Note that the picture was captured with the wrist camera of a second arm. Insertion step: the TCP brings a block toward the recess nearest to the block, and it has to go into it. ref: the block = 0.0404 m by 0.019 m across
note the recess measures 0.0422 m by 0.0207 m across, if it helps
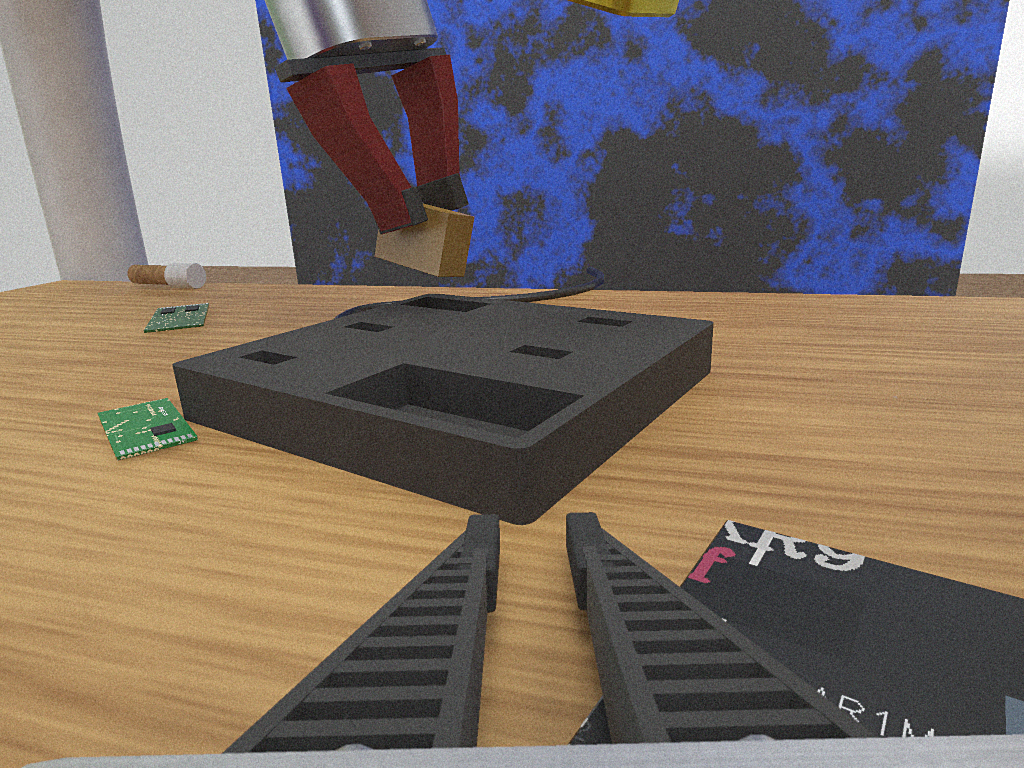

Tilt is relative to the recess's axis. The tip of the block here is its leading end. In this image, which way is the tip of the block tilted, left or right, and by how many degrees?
Left, 14 degrees

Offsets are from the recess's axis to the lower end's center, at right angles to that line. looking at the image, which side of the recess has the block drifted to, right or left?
left

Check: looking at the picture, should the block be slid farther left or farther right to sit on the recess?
Farther right
